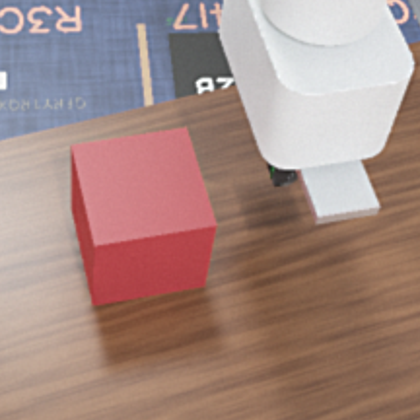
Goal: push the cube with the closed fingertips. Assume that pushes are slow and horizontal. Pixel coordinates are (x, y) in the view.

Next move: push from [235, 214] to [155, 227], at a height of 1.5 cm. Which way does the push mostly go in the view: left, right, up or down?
left

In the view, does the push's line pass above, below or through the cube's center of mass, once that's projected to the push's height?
Through it

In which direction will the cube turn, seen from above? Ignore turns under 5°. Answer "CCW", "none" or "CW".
none
